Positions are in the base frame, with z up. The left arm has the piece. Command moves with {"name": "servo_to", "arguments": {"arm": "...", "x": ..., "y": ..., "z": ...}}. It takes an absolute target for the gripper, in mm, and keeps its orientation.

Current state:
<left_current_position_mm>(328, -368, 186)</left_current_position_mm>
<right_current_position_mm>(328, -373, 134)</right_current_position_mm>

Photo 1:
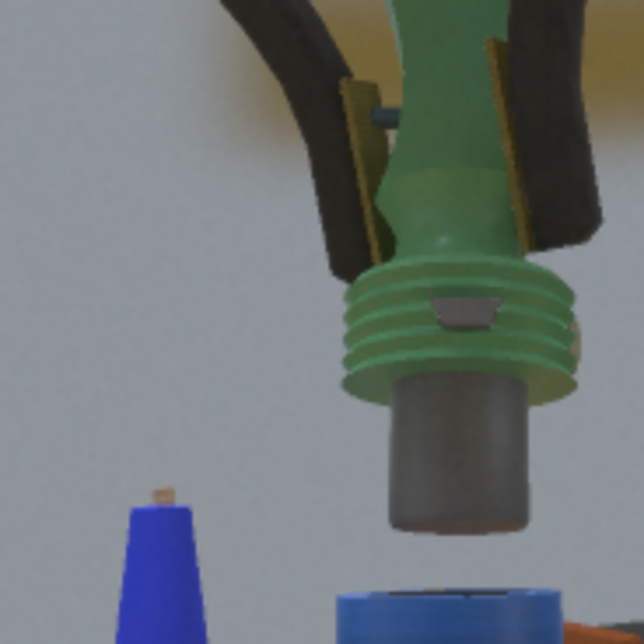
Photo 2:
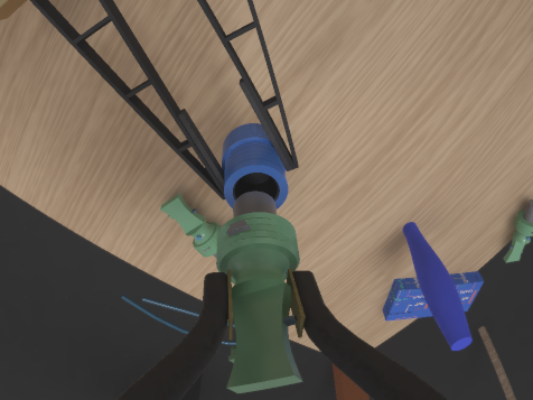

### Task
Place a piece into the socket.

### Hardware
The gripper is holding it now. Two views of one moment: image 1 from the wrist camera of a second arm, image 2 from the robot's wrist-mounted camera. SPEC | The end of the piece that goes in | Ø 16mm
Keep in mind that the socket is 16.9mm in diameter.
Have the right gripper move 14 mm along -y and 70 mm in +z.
{"name": "servo_to", "arguments": {"arm": "right", "x": 328, "y": -387, "z": 204}}
